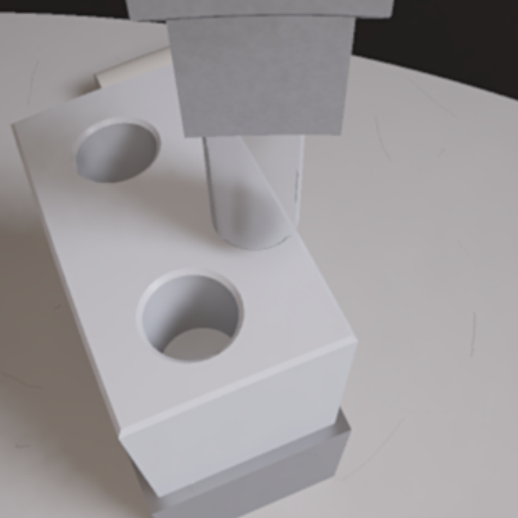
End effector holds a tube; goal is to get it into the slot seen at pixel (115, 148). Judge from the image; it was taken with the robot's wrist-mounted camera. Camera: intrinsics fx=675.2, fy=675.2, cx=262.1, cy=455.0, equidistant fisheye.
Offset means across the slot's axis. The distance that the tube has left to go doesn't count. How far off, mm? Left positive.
-25 mm
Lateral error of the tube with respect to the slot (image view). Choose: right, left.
Right
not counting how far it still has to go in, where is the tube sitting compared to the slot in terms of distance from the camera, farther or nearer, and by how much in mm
nearer, 27 mm
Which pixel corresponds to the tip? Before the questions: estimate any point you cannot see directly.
[255, 217]
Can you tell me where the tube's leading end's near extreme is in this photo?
[262, 248]
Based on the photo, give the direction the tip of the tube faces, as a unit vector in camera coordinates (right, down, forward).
[0.01, 0.28, 0.96]
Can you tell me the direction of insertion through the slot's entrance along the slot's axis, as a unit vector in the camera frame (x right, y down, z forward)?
[0.01, 0.28, 0.96]
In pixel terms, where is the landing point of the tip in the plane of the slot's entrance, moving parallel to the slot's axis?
[255, 225]
